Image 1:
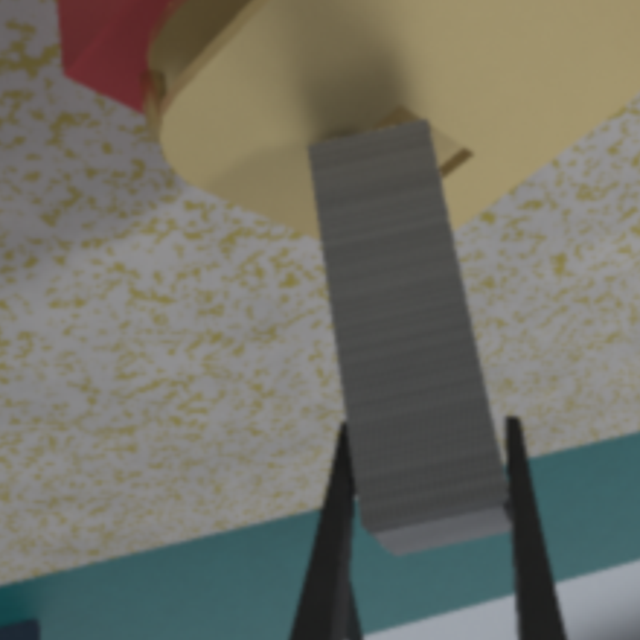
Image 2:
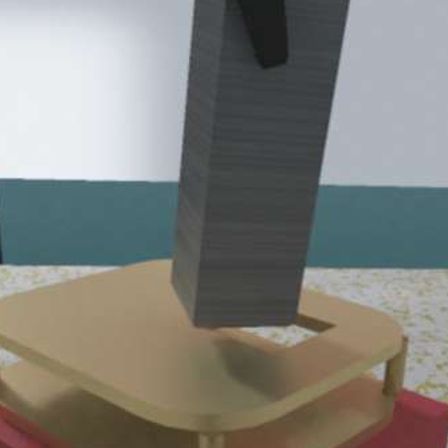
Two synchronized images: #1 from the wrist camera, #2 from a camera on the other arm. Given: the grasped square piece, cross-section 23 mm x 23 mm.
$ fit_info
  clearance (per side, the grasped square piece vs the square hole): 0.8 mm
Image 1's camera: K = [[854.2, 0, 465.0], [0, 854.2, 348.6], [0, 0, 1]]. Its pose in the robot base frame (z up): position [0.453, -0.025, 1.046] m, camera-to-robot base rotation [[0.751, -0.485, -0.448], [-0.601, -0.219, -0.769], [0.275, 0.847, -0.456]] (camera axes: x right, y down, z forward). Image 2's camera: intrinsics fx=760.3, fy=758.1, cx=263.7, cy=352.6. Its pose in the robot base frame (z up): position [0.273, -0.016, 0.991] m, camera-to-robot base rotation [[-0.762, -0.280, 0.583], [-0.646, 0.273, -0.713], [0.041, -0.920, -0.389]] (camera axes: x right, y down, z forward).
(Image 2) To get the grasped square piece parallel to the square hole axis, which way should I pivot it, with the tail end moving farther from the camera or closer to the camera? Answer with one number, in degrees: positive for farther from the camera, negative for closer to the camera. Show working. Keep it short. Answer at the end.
If it were straight, the grasped square piece would be seen about 70° from end-on
It's seen about 66° from end-on
Its tail end leans 70 - 66 = 4° closer to the camera, so its tip points farther from the camera
=> 4
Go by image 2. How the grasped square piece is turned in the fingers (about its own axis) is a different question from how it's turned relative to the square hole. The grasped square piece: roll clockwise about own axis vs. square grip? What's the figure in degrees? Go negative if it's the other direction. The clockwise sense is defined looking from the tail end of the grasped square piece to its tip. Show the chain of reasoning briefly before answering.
Across its tip, its midline runs from [185, 307] to [273, 307]
Square in the fingers, that would run from [185, 305] to [274, 309]
So it's rolled about 6° counterclockwise
=> -6
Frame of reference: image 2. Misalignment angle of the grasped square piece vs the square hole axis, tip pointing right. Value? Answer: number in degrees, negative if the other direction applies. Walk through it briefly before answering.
Tip at [230, 307]
30 mm back along its center line: [246, 176]
If it were straight, that would be at [233, 173]
The difference has a component of 13.2 px right
At about 4.78 px/mm, that's 13.2 / 4.78 = 2.8 mm
Its tail end leans asin(2.8 / 30) = 5° that way, so its tip points left
=> -5
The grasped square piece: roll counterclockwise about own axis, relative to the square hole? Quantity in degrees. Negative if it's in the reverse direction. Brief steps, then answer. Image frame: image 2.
Across its tip, its midline runs from [185, 307] to [273, 307]
Matched to the square hole, that would run from [198, 318] to [259, 297]
So it's rolled about 31° clockwise
=> -31
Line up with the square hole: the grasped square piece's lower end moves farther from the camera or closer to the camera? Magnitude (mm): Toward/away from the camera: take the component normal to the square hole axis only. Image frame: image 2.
farther, 6.3 mm
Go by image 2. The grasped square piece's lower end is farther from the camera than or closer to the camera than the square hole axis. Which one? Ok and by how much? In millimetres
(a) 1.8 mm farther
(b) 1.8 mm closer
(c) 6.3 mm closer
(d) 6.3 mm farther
c
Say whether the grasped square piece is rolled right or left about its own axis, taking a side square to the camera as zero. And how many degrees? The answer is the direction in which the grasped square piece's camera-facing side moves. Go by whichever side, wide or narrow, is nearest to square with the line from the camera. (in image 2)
right, 18 degrees
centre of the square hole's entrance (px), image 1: [397, 165]
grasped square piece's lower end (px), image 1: [378, 162]
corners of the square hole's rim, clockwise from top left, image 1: [315, 177], [400, 104], [475, 154], [394, 216]
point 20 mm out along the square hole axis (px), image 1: [420, 239]
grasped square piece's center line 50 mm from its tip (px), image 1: [420, 395]
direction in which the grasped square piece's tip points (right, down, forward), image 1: [-0.19, -0.90, 0.40]
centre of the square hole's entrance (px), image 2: [265, 325]
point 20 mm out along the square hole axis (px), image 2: [269, 242]
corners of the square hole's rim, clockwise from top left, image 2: [192, 324], [260, 301], [337, 325], [272, 353]
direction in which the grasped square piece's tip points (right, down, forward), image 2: [-0.13, 0.88, 0.45]
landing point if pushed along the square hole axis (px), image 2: [229, 333]
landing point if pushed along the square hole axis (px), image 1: [371, 139]
